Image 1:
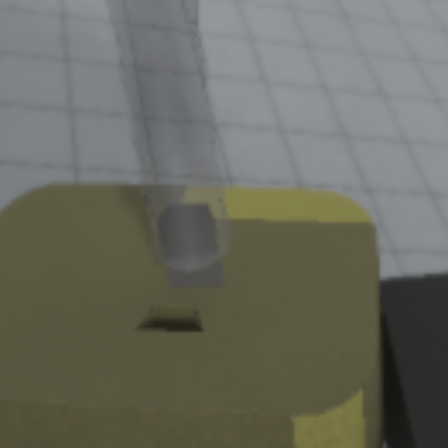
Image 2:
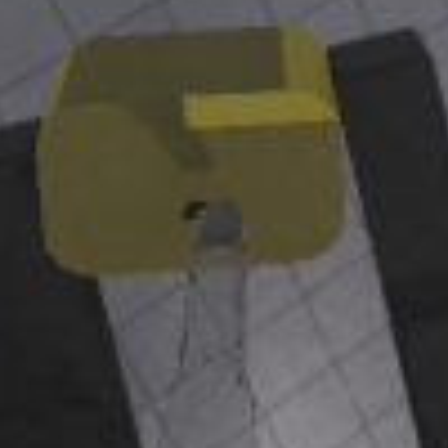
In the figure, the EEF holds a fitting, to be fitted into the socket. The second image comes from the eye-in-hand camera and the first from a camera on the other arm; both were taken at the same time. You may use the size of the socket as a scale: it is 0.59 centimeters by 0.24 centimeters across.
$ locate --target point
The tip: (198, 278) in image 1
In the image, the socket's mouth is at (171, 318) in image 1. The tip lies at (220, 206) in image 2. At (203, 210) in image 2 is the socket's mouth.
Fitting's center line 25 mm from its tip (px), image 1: (160, 46)
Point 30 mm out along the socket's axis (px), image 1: (132, 29)
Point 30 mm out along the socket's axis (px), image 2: (197, 353)
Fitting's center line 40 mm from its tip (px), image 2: (208, 426)
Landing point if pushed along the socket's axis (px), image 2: (221, 196)
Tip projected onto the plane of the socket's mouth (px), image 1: (201, 301)

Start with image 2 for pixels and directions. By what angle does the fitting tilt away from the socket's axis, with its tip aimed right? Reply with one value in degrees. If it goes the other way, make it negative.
1

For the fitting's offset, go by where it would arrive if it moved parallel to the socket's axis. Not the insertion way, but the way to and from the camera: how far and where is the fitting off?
2.0 mm too close to the camera

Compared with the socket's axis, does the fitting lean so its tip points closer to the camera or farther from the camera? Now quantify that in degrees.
Closer, 2 degrees

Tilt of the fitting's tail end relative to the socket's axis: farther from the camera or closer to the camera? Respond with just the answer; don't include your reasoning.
Farther

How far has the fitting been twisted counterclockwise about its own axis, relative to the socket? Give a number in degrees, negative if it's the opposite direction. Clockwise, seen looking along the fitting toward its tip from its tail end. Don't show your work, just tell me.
0
